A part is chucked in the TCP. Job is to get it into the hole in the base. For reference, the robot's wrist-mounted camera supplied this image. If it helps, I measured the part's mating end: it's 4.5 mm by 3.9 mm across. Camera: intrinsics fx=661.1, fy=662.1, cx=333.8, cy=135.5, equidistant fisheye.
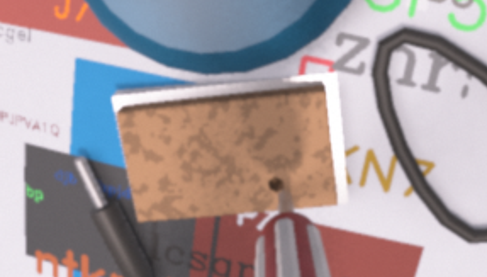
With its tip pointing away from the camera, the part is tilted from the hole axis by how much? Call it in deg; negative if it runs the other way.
8
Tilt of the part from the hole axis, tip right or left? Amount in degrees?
4° left
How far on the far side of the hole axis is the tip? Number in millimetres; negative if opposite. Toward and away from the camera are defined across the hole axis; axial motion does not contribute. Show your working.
Tip at x=284, y=196, hole at x=275, y=184
Gap along the axis ≈ 3.7 mm
Pushed straight in, it lands at x=285, y=191
Its miss has a component of 5.6 px farther from the camera
Scale that way ≈ 3.11 px/mm
Offset = 5.6 / 3.11 = 1.8 mm
Answer: 1.8
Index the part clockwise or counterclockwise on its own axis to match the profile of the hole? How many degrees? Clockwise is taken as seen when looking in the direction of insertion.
Hard to tell from this view: probably between 16° clockwise and 13° counterclockwise. I'd look again from closer, or from another side.
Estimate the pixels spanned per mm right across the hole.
3.4
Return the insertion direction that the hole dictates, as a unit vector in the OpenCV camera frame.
[-0.02, -0.33, 0.95]
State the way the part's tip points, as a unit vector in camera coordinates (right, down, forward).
[-0.10, -0.19, 0.98]
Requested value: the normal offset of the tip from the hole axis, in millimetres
3.6
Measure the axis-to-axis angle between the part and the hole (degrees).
9
